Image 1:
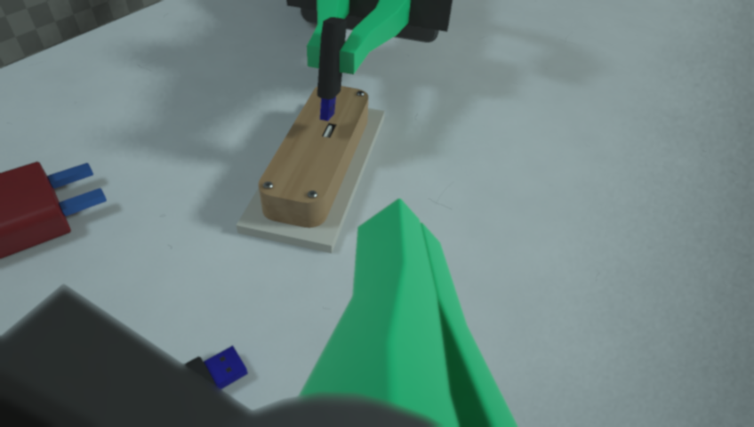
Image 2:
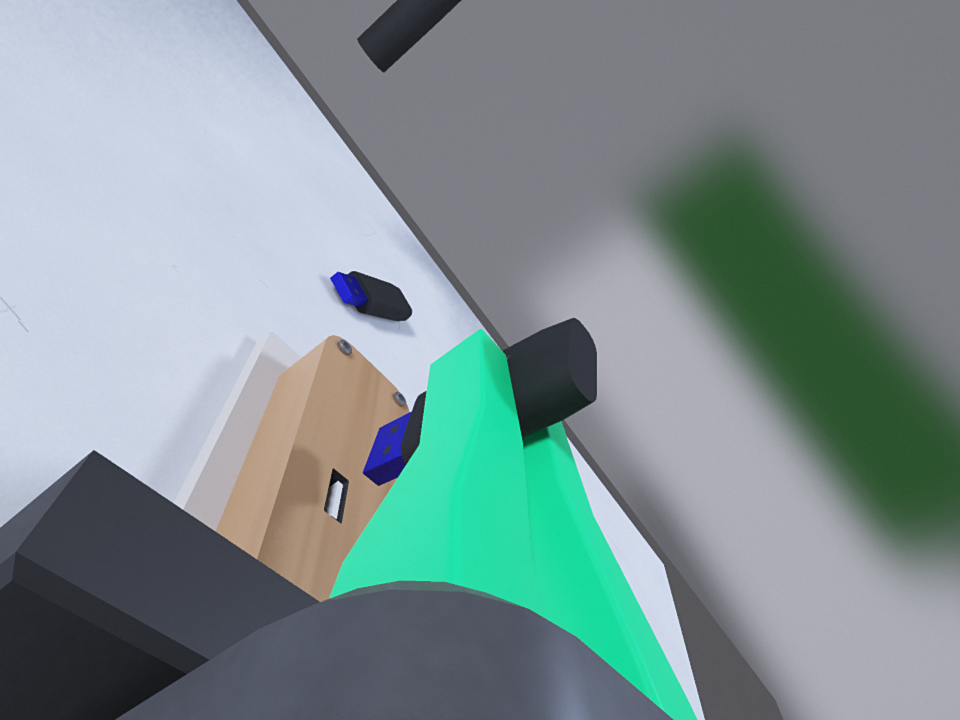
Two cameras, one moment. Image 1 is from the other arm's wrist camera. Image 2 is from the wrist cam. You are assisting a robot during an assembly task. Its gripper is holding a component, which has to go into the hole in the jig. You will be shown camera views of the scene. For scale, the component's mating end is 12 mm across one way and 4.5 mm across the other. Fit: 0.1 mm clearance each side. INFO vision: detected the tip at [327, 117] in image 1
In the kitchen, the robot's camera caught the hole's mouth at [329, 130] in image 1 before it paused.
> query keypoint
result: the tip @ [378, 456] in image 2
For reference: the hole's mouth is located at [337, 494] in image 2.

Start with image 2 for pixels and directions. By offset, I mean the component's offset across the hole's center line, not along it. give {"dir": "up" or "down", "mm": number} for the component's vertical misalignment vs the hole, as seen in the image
{"dir": "up", "mm": 1.6}

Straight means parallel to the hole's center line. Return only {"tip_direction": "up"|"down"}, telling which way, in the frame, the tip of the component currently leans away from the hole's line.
{"tip_direction": "up"}

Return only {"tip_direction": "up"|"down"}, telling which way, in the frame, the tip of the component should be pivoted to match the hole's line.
{"tip_direction": "down"}
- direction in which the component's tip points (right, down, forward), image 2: [-0.77, 0.41, 0.49]

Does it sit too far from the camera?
Yes.

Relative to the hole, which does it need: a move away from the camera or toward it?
toward
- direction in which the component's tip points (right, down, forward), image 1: [-0.13, 0.86, 0.50]
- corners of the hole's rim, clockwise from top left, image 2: [332, 467], [349, 480], [341, 524], [323, 510]

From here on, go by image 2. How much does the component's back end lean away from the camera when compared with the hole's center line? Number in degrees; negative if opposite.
-14.3

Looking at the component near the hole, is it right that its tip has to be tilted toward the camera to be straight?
Yes
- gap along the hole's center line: 10.6 mm
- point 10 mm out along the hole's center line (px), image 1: [329, 114]
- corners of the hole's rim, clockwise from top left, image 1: [328, 122], [336, 124], [330, 137], [321, 136]
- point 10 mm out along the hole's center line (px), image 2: [375, 468]

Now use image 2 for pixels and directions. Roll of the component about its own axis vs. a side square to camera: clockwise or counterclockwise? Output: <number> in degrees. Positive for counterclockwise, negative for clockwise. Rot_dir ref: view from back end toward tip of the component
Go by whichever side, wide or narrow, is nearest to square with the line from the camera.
34.1
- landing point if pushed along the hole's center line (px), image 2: [339, 483]
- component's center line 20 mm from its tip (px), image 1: [330, 78]
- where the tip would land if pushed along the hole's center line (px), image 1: [327, 133]
